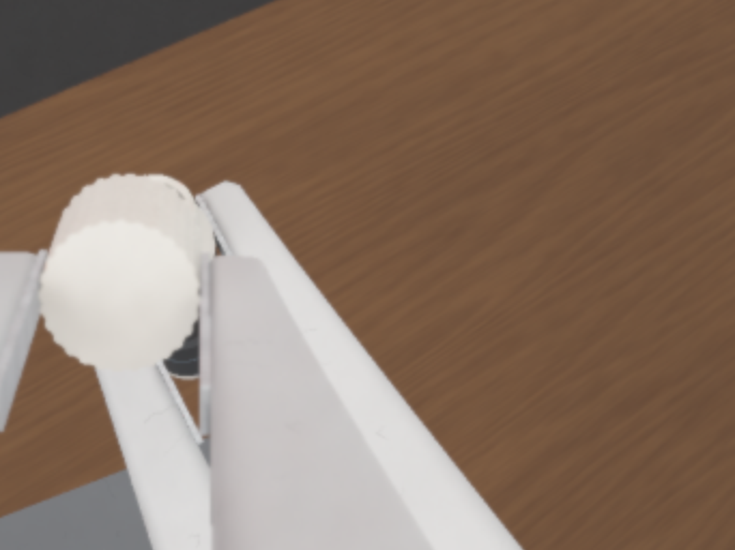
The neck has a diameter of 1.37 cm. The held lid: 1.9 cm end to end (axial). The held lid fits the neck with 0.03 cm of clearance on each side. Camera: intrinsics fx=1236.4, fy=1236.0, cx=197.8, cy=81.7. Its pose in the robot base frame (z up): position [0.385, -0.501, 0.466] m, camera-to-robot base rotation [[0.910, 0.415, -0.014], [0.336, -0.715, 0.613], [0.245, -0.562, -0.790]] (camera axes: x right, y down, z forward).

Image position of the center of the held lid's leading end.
[128, 242]
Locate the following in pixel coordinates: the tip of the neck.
[153, 214]
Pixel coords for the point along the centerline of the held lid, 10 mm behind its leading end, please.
[124, 270]
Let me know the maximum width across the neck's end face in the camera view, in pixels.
86
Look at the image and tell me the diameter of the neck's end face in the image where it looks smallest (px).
81
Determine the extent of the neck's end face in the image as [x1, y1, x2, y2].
[111, 174, 196, 256]
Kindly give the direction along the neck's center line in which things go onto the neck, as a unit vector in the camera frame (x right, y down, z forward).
[0.05, 0.41, 0.91]
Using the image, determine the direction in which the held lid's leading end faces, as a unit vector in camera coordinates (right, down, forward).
[0.00, -0.22, 0.97]
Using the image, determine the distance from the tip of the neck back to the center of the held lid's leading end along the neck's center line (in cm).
2.65
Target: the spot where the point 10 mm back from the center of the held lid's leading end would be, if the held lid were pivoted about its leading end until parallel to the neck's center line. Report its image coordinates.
[120, 220]
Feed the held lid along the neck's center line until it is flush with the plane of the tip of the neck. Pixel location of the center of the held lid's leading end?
[146, 292]
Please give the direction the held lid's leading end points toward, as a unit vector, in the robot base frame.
[-0.10, 0.76, -0.64]
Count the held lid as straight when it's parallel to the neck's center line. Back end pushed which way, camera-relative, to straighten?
Away from the camera.
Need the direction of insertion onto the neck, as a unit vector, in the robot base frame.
[0.20, 0.29, -0.94]
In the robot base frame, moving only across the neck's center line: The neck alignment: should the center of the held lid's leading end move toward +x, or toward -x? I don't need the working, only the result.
-x
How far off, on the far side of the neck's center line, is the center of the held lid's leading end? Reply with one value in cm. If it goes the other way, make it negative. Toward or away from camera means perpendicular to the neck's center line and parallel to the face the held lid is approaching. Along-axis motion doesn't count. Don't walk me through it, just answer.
-1.16
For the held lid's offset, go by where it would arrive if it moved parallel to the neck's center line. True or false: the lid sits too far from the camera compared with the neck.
False
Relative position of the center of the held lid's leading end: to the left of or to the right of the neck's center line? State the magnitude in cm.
0.47 cm left
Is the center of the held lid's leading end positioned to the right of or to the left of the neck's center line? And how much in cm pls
0.47 cm left
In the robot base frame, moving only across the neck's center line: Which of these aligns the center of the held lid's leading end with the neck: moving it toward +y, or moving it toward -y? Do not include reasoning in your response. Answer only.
+y
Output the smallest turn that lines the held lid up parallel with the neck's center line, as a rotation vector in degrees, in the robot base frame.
[-32, -14, -11]
